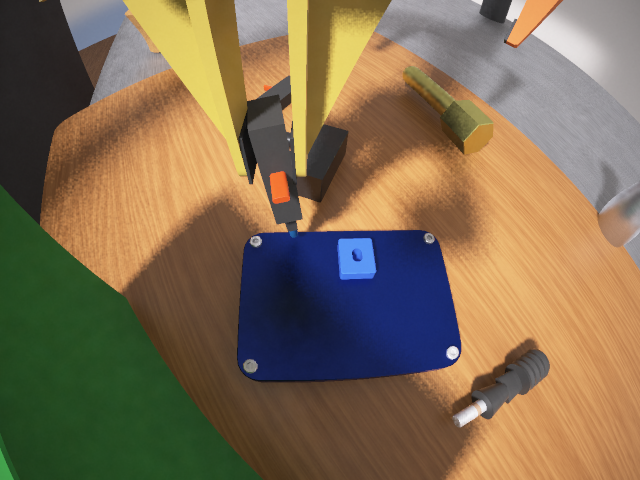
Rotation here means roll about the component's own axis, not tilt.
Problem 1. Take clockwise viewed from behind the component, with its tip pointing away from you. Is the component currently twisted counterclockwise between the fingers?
yes
